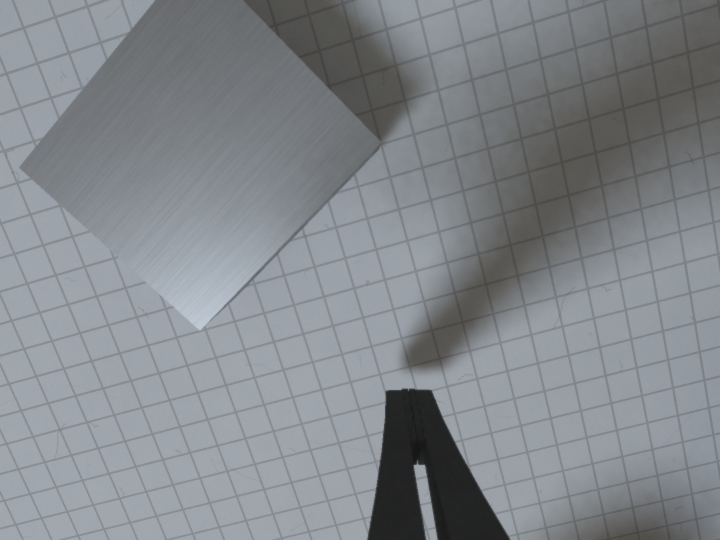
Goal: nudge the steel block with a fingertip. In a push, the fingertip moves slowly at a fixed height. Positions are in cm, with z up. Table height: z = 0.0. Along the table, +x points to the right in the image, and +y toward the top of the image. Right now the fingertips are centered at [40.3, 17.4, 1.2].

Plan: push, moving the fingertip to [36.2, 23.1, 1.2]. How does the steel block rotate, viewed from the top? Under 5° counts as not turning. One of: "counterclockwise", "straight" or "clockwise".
straight

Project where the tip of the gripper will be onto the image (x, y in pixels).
[269, 213]

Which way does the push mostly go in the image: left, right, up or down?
up

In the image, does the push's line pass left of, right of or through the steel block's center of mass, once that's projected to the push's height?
Through it

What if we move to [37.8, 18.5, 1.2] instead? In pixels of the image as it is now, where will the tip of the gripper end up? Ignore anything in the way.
[326, 363]

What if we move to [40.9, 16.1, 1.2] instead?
[424, 438]
